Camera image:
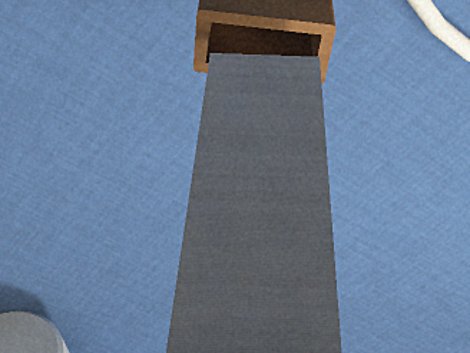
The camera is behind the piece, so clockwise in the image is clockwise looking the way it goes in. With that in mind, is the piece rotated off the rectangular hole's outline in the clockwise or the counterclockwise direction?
It's rotated off in the counterclockwise direction.
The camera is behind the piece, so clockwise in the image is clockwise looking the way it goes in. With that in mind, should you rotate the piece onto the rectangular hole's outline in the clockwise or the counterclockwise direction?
Rotate it in the clockwise direction.
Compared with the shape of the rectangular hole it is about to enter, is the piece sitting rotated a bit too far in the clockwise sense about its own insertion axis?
No
